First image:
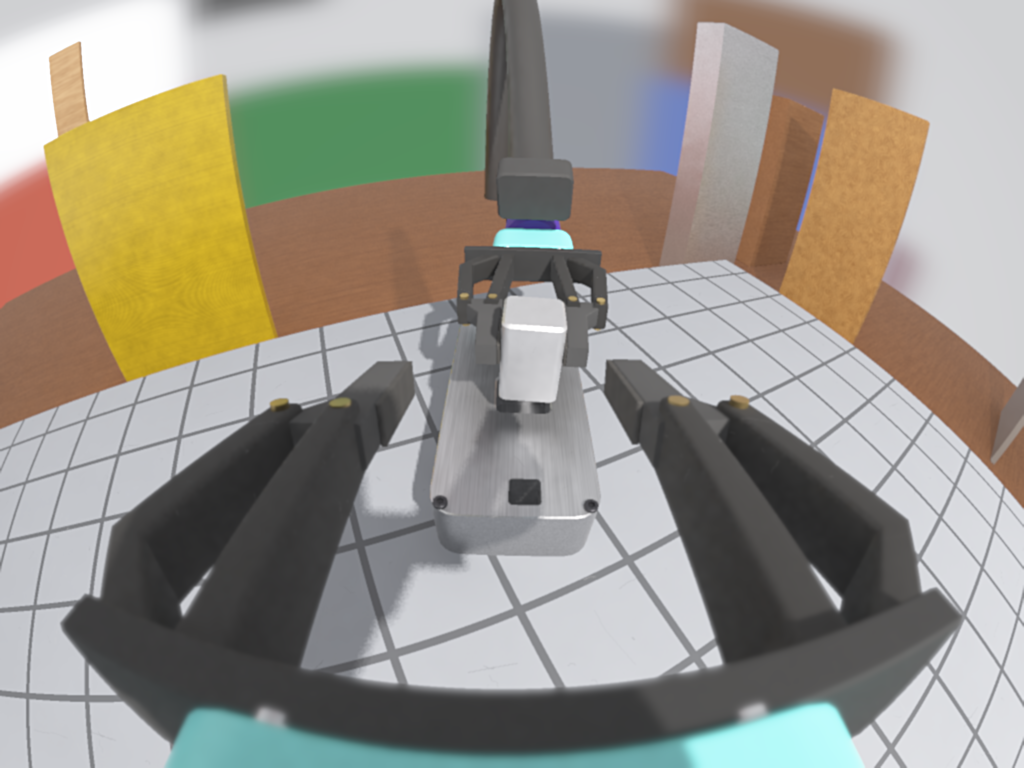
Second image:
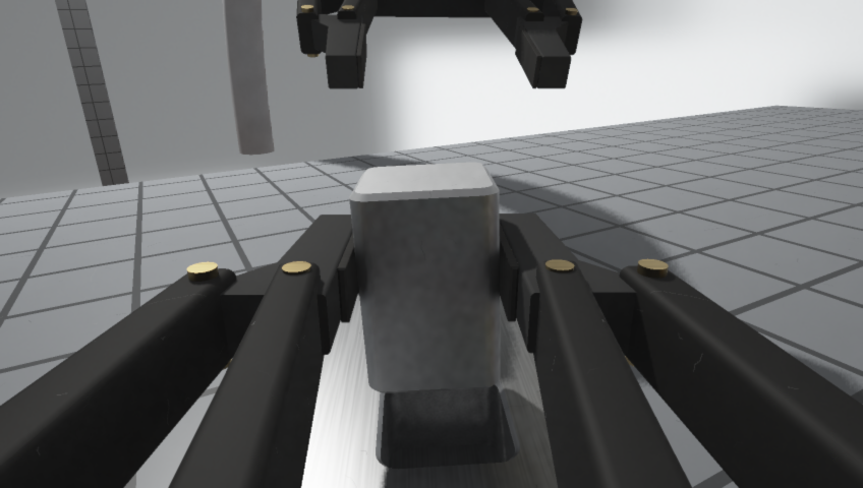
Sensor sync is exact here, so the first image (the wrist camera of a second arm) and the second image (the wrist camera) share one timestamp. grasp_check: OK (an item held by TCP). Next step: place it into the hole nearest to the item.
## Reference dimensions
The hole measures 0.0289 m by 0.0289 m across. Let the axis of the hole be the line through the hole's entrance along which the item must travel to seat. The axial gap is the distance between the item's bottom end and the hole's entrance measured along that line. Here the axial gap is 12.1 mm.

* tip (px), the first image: [527, 383]
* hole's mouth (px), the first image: [522, 393]
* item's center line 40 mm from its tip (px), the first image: [534, 317]
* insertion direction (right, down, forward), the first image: [-0.04, 0.77, 0.64]
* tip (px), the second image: [434, 357]
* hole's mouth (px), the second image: [444, 416]
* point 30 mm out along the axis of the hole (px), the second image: [440, 300]
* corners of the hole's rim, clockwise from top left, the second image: [384, 383], [496, 377], [518, 457], [379, 466]
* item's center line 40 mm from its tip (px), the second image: [424, 192]
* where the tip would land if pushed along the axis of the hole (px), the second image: [435, 400]
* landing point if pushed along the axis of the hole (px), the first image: [526, 401]

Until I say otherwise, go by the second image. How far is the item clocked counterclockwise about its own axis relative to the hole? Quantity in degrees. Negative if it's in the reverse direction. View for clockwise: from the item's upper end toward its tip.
-2

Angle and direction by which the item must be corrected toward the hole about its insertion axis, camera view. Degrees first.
2° counterclockwise

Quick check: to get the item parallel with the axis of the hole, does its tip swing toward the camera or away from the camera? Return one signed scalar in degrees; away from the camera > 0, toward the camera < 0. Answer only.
0

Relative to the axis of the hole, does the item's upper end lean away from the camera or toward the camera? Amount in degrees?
0°

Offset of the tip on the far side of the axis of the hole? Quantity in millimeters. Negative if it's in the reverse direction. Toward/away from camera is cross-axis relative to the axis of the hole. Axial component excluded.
6

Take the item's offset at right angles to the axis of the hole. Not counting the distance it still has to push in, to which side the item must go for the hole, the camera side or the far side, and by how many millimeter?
To the camera side, 6 mm.

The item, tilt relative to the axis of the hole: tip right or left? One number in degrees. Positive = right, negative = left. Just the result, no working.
1

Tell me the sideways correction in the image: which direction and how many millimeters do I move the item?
Right, 2 mm

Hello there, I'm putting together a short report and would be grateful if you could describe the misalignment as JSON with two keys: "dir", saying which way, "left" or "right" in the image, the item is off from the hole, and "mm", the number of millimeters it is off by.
{"dir": "left", "mm": 2}
